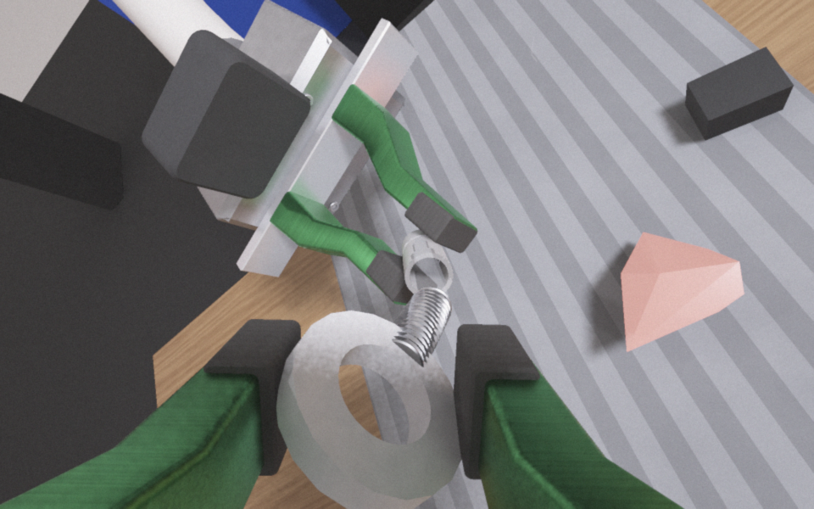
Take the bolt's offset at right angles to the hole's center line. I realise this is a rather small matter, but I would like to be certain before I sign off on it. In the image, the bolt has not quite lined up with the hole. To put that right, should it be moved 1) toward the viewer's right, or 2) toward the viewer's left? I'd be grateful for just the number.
1
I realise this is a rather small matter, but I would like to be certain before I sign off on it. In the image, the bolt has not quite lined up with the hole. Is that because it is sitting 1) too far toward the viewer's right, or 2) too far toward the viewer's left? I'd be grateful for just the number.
2
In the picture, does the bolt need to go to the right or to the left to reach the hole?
It needs to go to the right.
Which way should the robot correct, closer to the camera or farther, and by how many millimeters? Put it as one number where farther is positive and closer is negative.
-2 mm
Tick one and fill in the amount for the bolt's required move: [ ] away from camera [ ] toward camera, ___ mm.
Toward camera, 2 mm
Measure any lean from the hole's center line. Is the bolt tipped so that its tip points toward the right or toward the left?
Its tip points toward the right.
